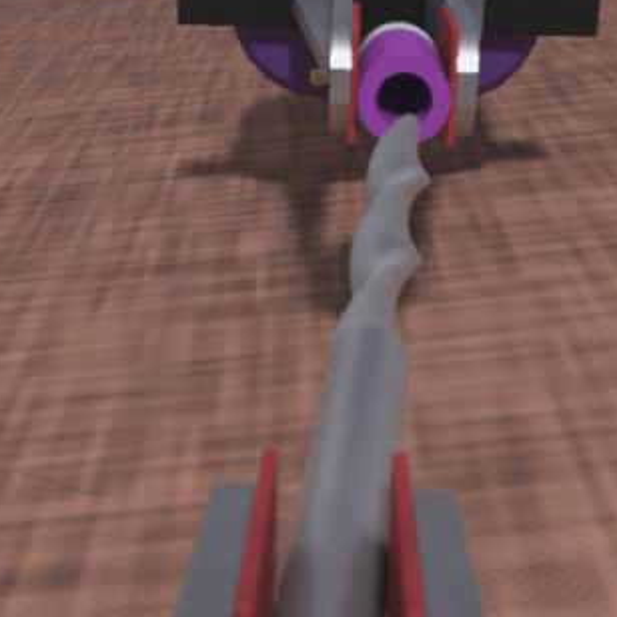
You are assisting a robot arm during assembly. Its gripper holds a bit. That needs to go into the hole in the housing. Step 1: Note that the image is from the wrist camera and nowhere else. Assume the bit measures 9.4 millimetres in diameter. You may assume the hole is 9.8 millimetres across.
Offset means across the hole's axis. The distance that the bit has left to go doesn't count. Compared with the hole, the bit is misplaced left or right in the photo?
Left
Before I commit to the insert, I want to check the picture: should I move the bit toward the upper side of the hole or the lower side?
Move it toward the upper side in the picture.
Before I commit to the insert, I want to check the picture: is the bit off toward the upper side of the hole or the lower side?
It's off toward the lower side in the picture.
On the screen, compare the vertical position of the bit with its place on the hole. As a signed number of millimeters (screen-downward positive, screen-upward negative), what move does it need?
-1.5 mm
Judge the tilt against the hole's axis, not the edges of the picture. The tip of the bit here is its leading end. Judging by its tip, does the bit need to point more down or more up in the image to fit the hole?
down
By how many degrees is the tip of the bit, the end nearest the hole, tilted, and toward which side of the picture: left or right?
6° to the right
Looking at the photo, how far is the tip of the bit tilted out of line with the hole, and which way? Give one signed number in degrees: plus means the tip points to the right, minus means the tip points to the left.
6°
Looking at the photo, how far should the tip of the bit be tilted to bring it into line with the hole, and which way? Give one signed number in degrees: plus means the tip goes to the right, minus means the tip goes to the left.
-6°
